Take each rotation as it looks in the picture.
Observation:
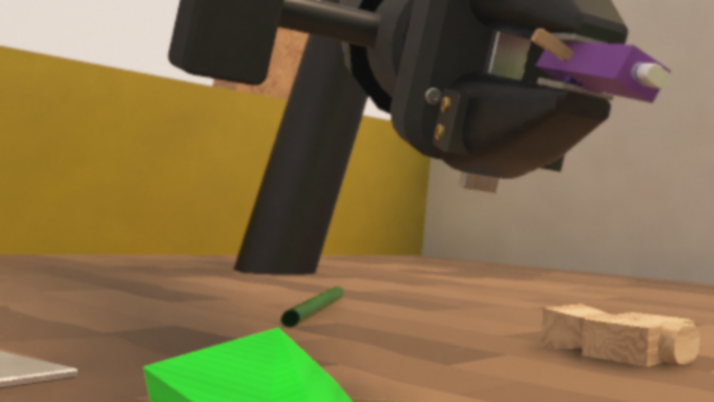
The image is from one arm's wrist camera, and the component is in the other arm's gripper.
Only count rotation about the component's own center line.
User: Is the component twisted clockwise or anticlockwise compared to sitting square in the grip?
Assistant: clockwise
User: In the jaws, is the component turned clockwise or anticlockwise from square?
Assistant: clockwise
